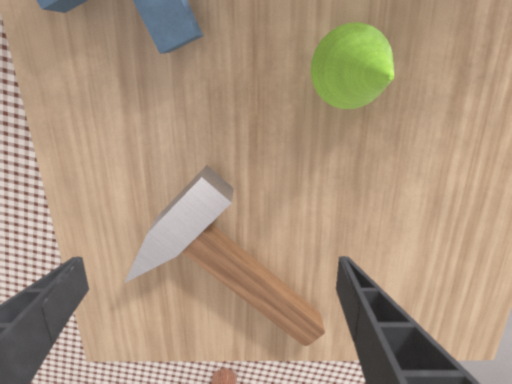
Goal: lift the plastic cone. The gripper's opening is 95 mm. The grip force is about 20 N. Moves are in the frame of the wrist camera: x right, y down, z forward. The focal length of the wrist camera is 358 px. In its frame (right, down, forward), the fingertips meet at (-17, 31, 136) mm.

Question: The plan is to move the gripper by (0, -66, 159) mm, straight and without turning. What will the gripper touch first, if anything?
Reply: The table

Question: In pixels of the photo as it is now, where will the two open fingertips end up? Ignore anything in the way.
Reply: (177, 149) and (293, 149)
